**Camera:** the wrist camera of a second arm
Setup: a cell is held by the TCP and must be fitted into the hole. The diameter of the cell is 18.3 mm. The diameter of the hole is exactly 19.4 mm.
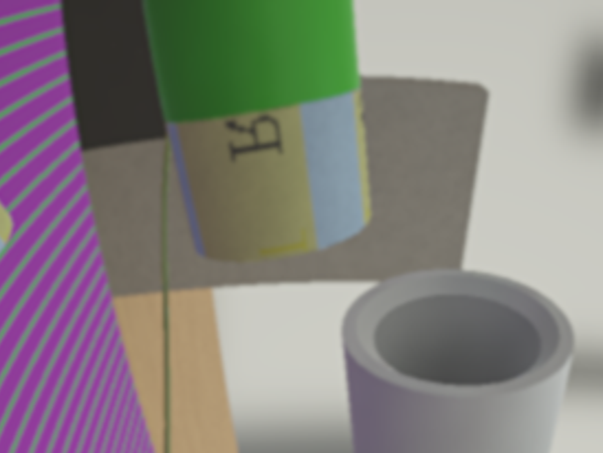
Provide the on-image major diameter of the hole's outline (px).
171 px

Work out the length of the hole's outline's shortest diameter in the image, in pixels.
91 px

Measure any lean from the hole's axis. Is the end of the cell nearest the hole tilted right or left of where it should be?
right

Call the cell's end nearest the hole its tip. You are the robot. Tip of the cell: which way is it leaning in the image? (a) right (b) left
a

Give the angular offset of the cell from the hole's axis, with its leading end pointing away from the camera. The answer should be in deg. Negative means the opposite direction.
-3

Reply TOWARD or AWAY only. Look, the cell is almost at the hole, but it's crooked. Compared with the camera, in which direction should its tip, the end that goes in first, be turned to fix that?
AWAY

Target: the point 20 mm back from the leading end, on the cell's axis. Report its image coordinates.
(253, 40)

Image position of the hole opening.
(458, 322)

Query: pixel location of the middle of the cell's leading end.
(281, 227)

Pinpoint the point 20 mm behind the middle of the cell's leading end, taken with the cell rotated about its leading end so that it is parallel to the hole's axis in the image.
(258, 40)

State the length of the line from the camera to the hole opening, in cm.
6.9 cm

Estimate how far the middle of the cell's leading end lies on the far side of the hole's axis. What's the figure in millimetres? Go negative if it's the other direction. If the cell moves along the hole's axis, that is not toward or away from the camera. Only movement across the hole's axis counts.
1

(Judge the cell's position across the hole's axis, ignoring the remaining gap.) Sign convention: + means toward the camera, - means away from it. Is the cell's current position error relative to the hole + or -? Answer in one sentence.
The error is -.
